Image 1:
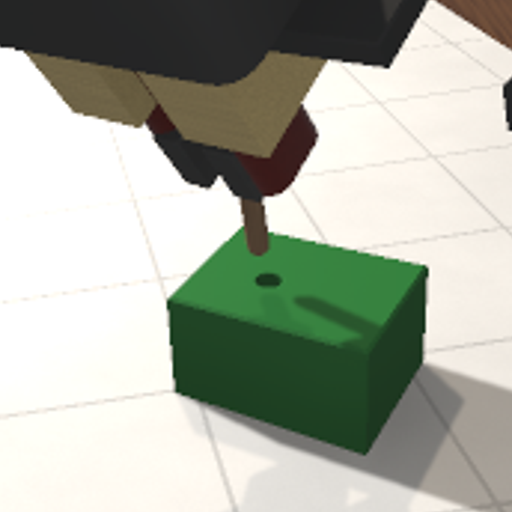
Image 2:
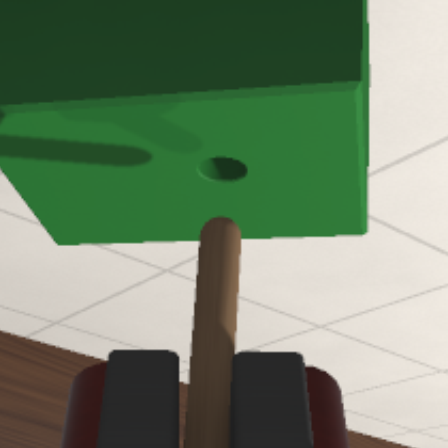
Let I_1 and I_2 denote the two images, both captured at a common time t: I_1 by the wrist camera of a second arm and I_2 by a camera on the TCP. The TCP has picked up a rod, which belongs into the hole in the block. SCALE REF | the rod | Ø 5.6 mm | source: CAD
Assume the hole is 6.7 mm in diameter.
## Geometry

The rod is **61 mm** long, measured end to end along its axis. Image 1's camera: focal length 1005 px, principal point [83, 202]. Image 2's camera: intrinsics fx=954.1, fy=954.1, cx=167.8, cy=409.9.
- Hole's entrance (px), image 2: [222, 170]
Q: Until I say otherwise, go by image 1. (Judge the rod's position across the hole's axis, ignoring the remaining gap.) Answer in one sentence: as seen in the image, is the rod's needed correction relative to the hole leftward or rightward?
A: Its needed correction is rightward.
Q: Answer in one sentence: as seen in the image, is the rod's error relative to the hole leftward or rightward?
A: Its error is leftward.
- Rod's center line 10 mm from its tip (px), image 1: [254, 220]
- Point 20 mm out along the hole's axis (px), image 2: [214, 303]
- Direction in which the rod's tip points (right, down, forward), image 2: [0.08, -0.91, 0.41]
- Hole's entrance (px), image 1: [269, 280]
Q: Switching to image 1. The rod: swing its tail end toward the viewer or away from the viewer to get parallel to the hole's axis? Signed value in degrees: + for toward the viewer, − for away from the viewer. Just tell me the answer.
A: -8
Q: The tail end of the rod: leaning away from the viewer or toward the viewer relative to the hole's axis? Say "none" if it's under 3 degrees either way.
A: Toward
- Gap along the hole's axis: 9.3 mm
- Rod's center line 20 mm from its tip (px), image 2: [212, 351]
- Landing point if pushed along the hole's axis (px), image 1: [260, 285]
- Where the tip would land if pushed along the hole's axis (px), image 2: [225, 159]
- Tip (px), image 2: [221, 220]
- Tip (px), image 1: [259, 253]
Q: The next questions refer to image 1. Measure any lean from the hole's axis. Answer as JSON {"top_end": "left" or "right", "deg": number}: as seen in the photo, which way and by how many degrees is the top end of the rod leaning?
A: {"top_end": "left", "deg": 5}
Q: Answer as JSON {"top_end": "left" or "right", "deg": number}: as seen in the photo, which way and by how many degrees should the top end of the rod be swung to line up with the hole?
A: {"top_end": "right", "deg": 5}
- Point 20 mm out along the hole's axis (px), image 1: [267, 210]
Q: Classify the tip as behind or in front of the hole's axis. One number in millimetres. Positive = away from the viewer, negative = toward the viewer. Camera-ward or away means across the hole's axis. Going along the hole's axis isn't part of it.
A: -2.2
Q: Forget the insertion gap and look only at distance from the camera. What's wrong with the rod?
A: Too close to the camera.
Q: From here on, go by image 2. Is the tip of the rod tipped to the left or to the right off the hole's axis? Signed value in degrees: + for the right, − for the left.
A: 0
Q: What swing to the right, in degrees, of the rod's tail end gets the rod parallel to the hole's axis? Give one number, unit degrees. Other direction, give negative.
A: 0
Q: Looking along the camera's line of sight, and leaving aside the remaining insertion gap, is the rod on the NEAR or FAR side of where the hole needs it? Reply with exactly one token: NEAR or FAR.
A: NEAR
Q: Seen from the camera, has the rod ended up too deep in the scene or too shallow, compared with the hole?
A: Too shallow
